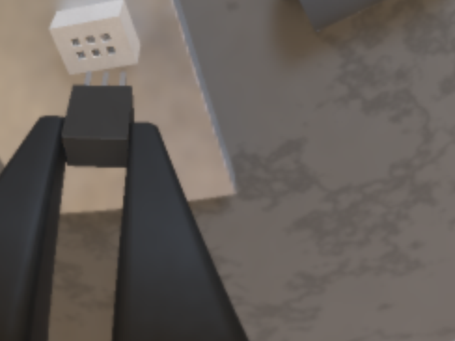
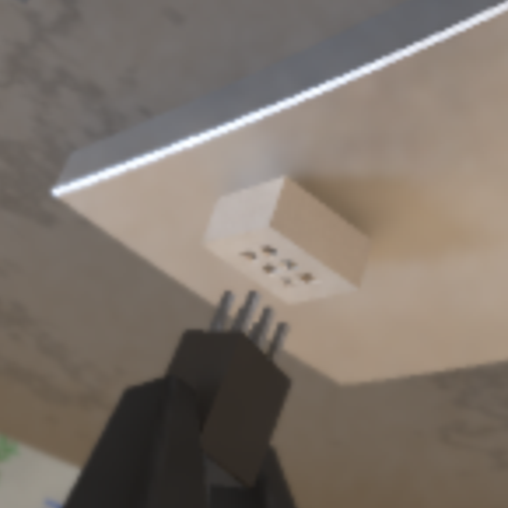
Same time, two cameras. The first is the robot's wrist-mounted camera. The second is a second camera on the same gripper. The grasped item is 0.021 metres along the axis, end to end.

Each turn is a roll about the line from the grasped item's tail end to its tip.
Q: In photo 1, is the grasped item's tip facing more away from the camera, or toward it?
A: Away
